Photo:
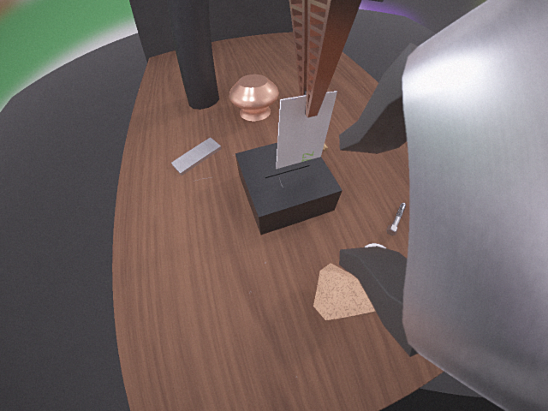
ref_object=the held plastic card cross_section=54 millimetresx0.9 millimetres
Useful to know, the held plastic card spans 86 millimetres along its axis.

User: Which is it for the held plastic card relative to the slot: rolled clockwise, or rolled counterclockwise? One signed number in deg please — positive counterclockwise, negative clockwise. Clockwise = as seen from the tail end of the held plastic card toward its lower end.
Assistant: 2.1
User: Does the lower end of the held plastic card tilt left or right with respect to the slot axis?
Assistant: Left
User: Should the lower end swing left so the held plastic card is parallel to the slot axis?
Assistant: No
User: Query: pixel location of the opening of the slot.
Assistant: (288, 171)
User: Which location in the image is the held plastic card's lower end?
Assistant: (299, 162)
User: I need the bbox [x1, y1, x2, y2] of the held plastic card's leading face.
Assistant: [277, 156, 319, 168]
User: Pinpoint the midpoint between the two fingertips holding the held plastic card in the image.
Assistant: (309, 112)
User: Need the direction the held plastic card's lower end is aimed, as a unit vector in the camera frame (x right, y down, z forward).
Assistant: [-0.03, 0.54, 0.84]
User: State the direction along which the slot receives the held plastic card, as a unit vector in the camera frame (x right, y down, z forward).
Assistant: [0.01, 0.55, 0.84]
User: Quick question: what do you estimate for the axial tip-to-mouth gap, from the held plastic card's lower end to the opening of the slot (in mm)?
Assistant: 18.2 mm
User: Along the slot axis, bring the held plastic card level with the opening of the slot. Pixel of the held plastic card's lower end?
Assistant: (297, 173)
